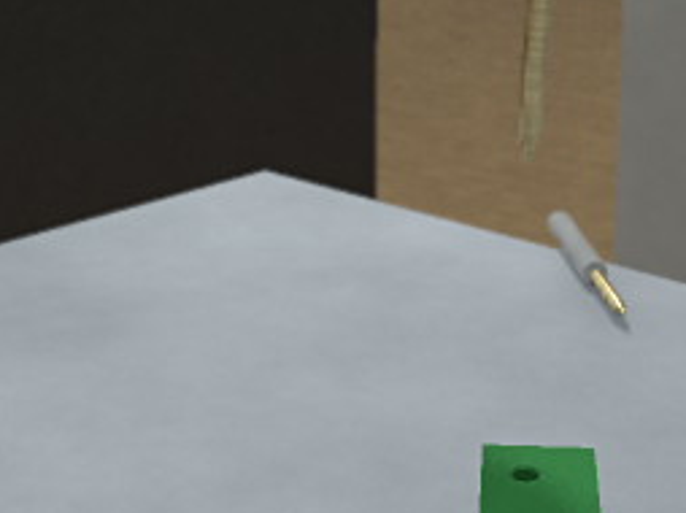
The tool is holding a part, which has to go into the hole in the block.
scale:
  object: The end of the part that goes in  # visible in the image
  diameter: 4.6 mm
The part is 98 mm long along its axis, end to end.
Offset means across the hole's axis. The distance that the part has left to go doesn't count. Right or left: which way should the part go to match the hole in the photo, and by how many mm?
Right, 1 mm
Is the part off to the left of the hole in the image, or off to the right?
It's off to the left.
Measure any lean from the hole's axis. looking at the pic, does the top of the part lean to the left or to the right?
right
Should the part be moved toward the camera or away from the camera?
toward the camera
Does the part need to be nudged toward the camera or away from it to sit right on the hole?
Toward it
